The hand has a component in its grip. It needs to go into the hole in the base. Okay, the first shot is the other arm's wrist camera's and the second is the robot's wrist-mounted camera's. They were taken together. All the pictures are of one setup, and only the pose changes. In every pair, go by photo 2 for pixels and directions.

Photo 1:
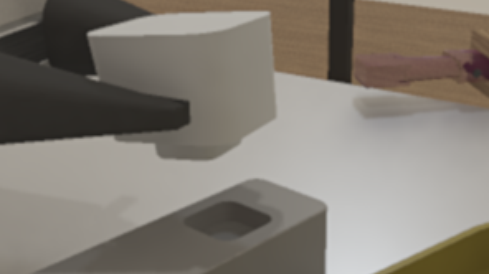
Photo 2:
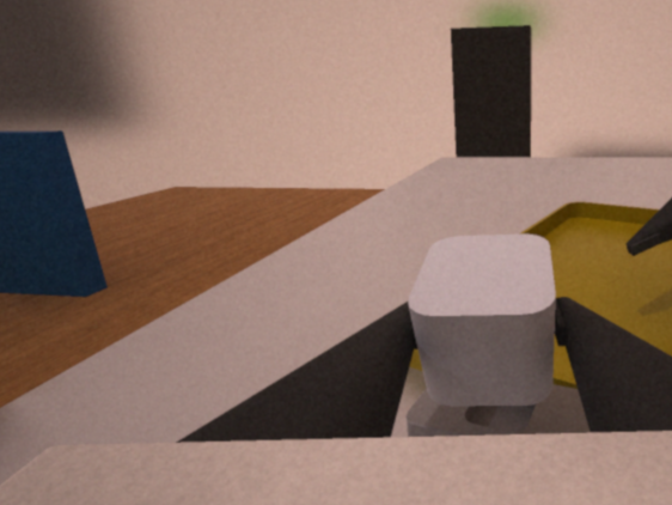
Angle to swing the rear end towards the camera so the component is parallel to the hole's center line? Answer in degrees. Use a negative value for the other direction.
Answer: -7
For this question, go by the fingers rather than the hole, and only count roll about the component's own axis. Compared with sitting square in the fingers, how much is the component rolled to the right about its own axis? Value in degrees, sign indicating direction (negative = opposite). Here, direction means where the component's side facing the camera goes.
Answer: -5

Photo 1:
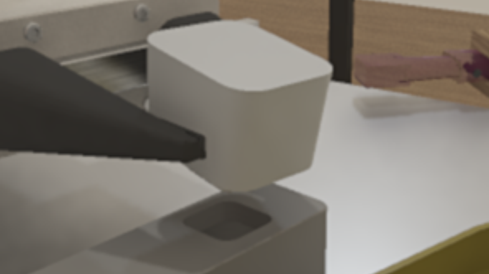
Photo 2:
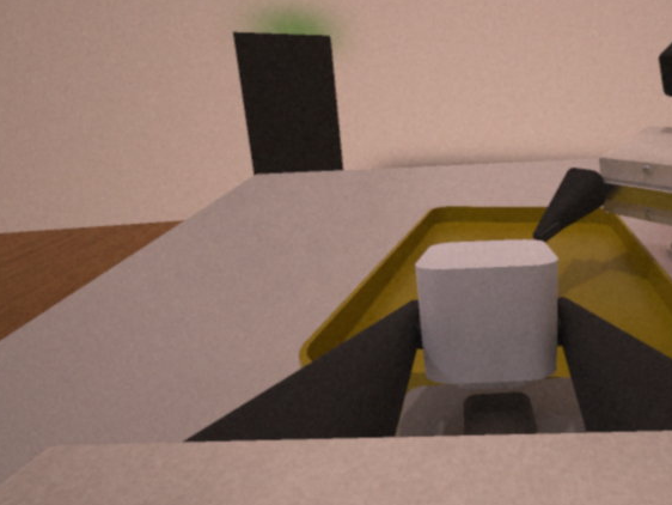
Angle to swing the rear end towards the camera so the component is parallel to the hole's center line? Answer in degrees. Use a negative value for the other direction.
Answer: 9
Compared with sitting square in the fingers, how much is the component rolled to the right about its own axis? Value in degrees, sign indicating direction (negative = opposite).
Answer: 0

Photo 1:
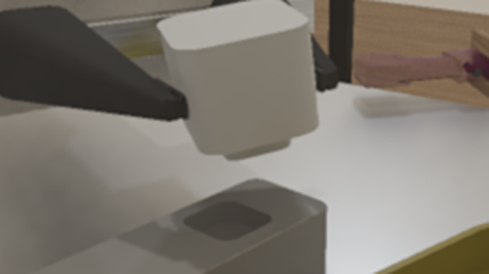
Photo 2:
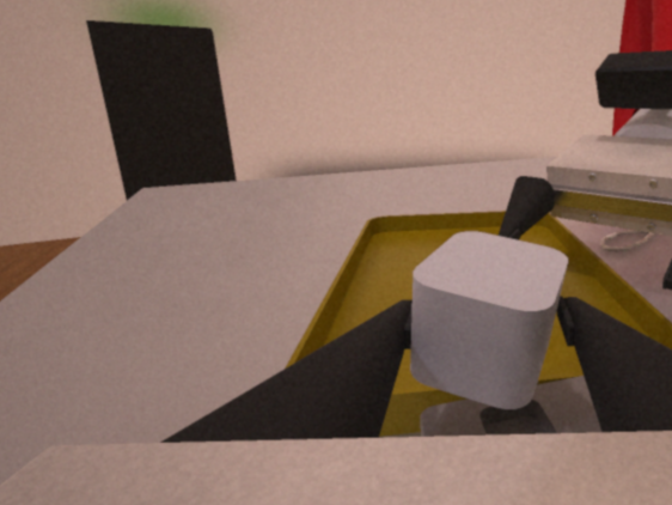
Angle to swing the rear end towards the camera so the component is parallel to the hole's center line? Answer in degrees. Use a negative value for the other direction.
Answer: -4
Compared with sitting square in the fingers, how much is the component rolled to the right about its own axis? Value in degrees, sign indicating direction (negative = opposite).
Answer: -17
